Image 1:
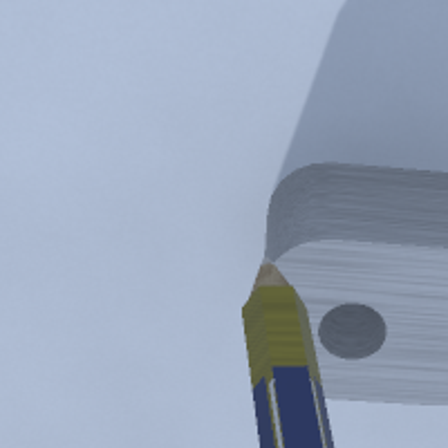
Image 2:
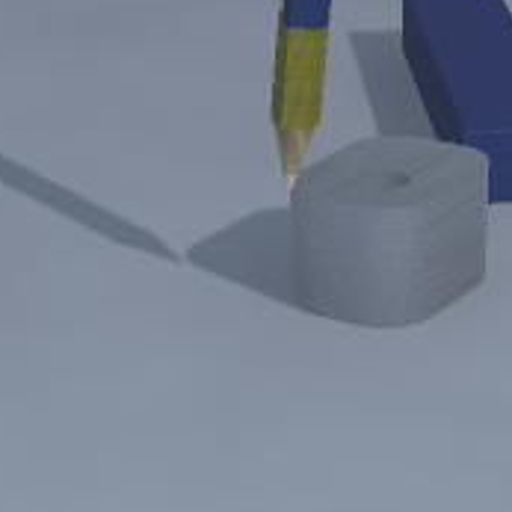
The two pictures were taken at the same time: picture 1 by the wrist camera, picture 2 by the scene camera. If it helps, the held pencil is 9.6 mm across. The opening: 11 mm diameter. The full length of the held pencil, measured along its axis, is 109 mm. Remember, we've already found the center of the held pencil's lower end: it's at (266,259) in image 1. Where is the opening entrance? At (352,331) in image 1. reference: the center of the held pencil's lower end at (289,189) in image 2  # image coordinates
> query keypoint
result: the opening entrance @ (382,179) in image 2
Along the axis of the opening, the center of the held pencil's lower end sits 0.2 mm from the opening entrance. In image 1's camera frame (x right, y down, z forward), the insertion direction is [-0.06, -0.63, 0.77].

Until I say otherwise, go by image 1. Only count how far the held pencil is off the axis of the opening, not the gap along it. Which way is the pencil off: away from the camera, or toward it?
toward
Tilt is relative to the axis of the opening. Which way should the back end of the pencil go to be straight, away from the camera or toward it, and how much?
Toward the camera, 2 degrees.
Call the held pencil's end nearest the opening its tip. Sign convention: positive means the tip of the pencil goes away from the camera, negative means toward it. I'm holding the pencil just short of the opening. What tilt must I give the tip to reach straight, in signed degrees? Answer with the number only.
2
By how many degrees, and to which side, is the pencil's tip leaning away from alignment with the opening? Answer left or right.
7 degrees, left
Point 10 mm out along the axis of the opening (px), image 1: (353,369)
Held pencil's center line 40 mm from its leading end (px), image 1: (294,431)
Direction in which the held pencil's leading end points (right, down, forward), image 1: [-0.18, -0.66, 0.73]
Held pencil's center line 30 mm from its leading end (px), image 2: (302,32)
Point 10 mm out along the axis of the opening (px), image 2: (383,130)
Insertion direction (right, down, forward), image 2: [0.02, 0.86, 0.51]
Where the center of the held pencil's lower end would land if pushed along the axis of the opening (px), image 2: (289,190)
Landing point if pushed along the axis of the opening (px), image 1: (266,258)
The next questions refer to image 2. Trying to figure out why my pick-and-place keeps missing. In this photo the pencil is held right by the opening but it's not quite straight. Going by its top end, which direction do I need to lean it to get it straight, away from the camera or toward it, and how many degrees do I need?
Toward the camera, 5°
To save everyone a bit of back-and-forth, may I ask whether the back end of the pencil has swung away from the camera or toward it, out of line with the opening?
Away
